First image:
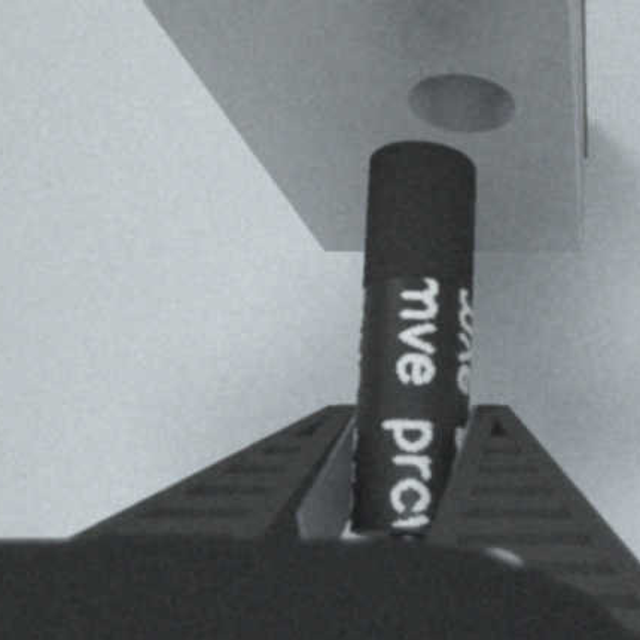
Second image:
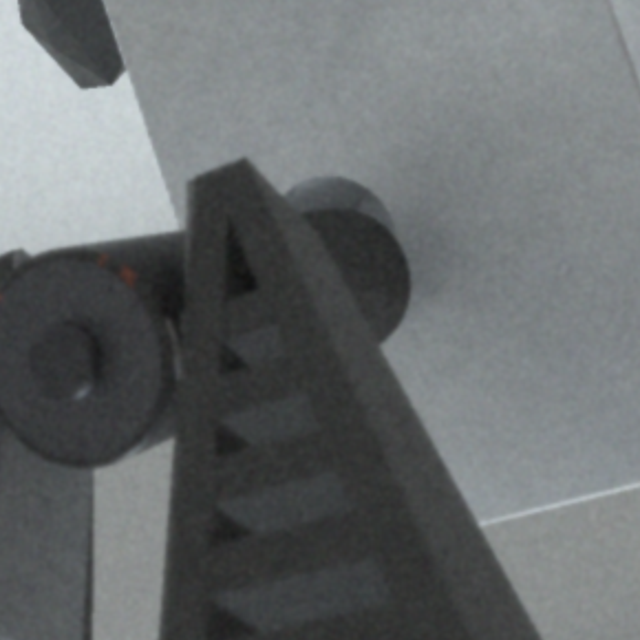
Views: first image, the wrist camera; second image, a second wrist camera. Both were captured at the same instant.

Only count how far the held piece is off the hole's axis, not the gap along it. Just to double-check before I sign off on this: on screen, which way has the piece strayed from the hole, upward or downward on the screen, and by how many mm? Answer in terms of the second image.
Downward, 3.6 mm
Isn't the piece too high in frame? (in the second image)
No
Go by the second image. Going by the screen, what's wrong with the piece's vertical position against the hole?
It's low
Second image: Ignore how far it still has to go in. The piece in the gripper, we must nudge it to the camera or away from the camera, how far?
Away from the camera, 4.7 mm.
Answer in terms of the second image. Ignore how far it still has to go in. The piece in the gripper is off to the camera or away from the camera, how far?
To the camera, 4.7 mm.
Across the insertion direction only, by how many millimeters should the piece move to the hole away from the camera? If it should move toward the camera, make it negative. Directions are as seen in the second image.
+4.7 mm
